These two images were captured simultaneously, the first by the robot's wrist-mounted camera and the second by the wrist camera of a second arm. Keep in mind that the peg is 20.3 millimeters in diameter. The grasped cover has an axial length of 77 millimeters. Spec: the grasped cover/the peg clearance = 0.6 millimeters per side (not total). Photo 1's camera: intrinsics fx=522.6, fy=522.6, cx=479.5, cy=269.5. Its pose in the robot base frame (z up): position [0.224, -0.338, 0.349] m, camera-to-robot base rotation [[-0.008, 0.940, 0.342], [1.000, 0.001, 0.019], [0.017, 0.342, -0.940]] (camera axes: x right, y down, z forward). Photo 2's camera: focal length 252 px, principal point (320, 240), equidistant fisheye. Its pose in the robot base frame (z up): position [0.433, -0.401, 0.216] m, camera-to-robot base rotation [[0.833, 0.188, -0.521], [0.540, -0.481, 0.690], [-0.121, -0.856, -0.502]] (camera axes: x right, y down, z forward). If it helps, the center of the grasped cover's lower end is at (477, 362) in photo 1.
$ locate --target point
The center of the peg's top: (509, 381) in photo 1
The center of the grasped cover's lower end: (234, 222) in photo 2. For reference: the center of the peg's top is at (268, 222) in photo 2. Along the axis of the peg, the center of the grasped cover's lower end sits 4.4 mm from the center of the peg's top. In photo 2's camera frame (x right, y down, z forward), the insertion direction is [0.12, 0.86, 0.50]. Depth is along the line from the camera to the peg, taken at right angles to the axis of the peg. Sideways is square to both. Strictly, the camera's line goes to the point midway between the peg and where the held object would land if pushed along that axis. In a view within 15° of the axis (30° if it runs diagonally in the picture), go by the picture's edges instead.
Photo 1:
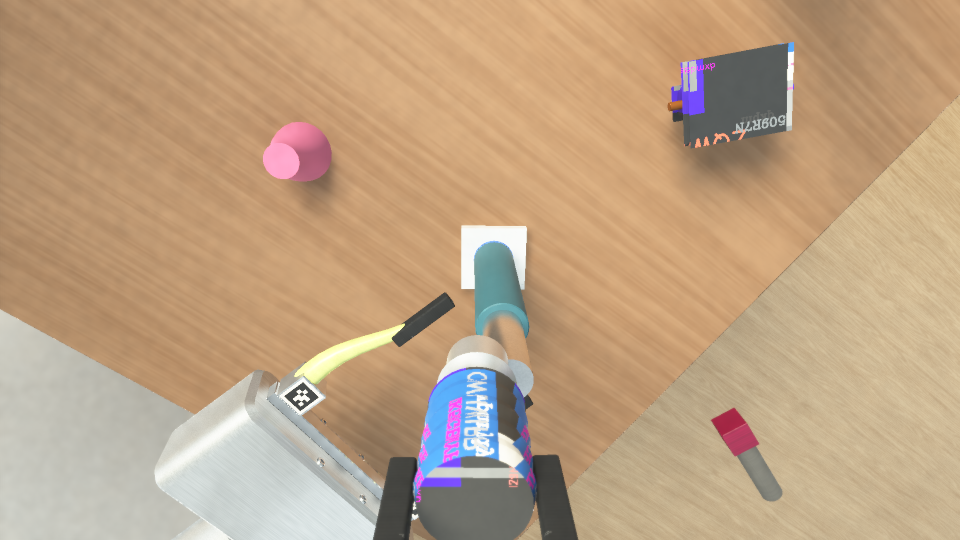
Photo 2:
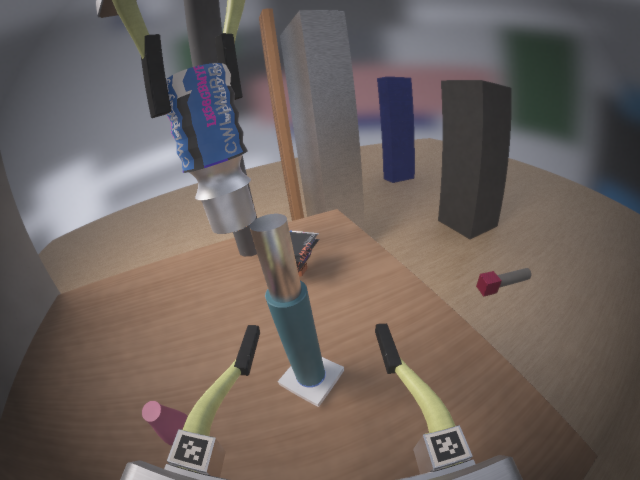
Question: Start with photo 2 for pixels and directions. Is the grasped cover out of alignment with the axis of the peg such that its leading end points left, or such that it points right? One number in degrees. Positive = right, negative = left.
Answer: 2.1
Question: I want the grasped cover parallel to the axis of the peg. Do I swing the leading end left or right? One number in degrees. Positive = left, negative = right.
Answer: 2.1
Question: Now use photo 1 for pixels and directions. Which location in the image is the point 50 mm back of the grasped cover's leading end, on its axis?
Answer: (476, 440)
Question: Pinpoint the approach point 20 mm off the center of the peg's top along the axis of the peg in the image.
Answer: (512, 409)
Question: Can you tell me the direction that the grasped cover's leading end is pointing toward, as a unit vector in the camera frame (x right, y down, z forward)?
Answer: [0.00, -0.31, 0.95]
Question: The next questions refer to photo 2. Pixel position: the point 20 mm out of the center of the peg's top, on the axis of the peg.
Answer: (259, 186)
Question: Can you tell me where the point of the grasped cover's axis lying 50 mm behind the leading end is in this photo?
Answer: (206, 127)
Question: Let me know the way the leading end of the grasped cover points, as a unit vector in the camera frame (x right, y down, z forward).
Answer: [0.16, 0.85, 0.50]
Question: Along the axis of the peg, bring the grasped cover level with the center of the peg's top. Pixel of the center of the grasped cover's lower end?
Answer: (236, 230)
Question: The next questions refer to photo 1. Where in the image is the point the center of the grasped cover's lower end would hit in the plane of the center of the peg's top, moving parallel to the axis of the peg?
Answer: (477, 357)
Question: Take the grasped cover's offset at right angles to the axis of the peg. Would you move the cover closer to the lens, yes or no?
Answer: No
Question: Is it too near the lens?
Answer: Yes
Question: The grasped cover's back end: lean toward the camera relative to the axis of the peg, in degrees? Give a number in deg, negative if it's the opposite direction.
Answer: 2.0
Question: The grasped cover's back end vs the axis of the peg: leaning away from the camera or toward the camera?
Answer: toward
